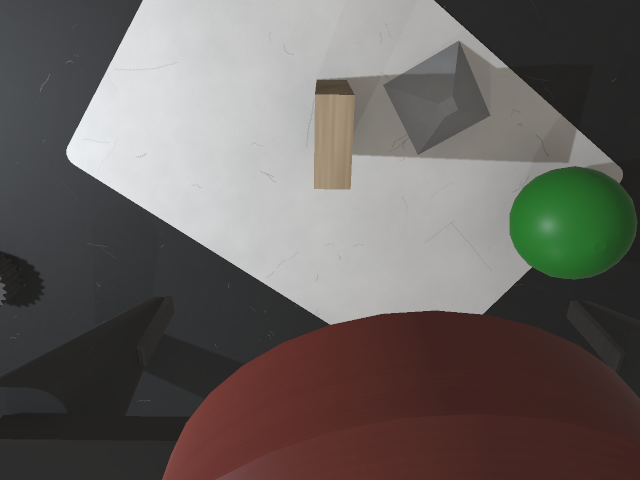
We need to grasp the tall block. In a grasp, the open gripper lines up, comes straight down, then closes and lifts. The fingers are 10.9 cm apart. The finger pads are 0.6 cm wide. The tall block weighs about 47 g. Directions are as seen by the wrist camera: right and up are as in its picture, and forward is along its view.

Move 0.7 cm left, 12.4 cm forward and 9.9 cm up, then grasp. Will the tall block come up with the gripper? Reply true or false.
true

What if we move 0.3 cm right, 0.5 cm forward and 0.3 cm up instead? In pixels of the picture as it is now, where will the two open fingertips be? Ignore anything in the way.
[189, 292] and [569, 296]

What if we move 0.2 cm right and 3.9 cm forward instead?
[213, 289] and [515, 292]

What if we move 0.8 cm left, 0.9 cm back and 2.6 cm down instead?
[132, 409] and [554, 414]

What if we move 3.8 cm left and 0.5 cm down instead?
[37, 323] and [430, 327]
